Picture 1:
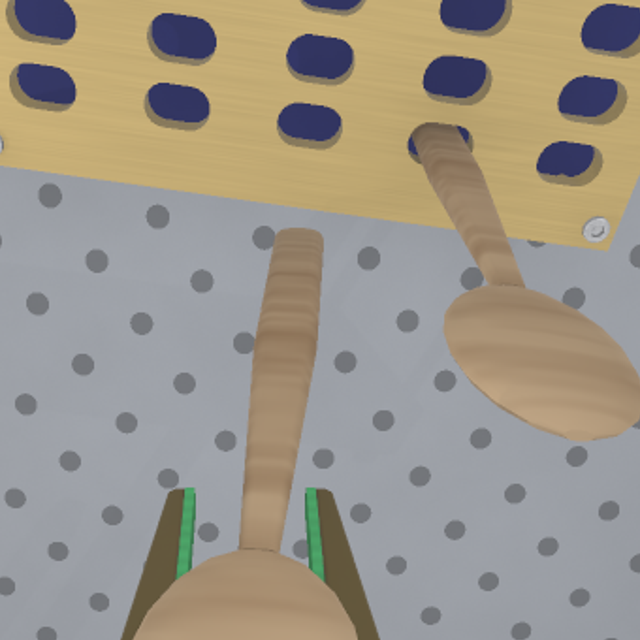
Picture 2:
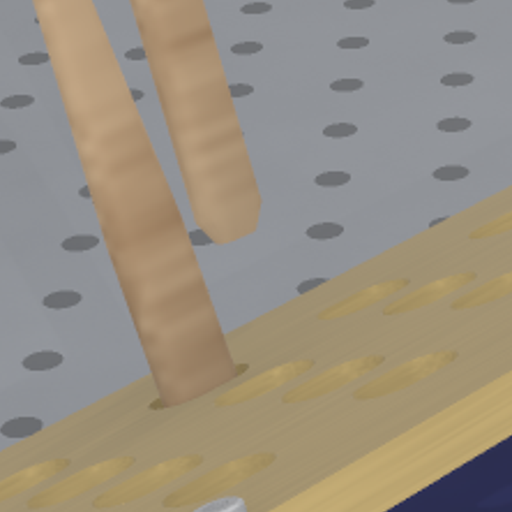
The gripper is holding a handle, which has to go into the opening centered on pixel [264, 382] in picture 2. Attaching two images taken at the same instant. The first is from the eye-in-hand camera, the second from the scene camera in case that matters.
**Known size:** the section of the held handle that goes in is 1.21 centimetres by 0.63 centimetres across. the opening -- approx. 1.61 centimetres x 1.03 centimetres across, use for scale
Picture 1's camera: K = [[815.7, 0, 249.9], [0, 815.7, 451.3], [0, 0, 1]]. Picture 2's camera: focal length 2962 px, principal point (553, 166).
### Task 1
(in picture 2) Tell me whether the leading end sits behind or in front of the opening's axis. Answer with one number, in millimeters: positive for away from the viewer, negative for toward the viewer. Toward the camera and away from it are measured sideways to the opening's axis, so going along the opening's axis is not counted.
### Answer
48.8
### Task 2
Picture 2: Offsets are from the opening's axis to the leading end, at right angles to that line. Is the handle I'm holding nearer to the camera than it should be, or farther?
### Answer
It's farther than it should be.
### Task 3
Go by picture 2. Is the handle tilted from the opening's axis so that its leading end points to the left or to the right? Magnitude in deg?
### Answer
2.9° left
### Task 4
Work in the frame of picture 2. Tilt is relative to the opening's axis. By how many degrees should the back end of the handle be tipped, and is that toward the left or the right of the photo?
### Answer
2.9°, toward the left.
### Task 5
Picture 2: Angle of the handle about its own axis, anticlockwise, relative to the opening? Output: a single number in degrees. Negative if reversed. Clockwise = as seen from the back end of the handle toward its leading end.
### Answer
7.2
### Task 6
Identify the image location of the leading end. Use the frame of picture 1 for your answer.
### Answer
(299, 235)
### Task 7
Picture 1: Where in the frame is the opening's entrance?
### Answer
(457, 80)
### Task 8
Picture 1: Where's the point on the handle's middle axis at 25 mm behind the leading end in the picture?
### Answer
(294, 276)
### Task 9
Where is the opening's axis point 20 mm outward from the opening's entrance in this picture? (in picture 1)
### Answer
(472, 102)
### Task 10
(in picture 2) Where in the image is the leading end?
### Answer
(236, 237)
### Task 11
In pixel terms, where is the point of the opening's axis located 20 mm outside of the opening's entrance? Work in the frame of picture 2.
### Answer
(216, 245)
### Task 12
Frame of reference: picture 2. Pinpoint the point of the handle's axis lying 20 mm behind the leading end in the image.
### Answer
(199, 110)
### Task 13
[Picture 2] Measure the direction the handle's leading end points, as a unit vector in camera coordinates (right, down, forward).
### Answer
[0.27, 0.95, 0.15]
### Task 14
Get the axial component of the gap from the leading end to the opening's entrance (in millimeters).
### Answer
12.0
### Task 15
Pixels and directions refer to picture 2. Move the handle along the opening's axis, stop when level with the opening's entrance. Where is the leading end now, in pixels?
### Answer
(262, 310)
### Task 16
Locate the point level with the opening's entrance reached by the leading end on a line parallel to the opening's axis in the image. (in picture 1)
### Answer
(299, 217)
